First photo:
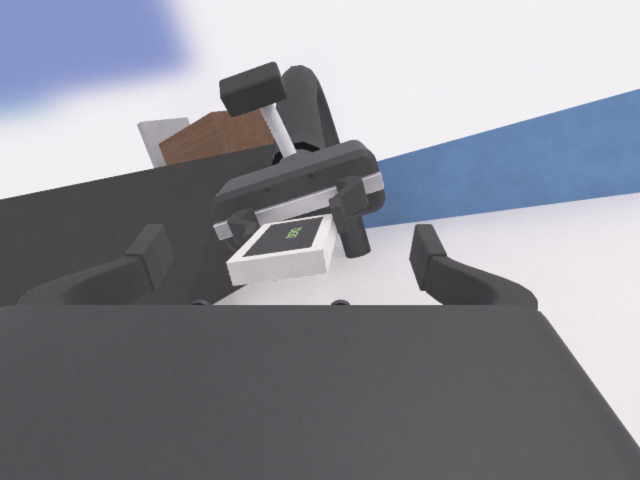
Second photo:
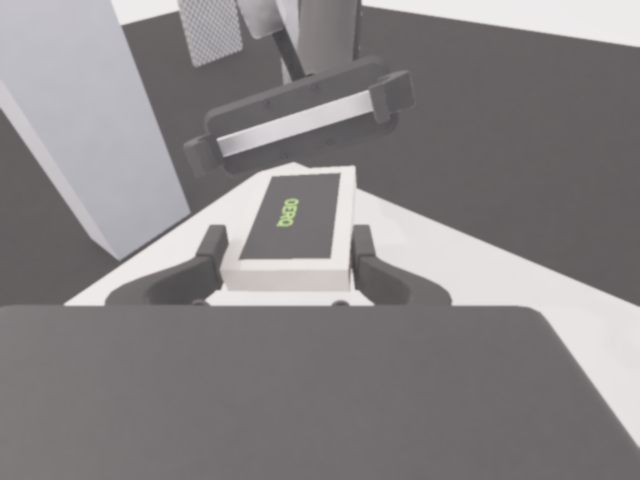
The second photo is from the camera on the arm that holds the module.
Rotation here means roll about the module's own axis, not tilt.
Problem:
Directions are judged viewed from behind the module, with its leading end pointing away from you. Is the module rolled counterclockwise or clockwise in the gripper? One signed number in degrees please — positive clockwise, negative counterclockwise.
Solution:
-7
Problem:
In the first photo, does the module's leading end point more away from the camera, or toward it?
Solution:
toward
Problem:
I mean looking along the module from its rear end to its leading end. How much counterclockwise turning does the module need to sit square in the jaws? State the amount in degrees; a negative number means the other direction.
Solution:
-7
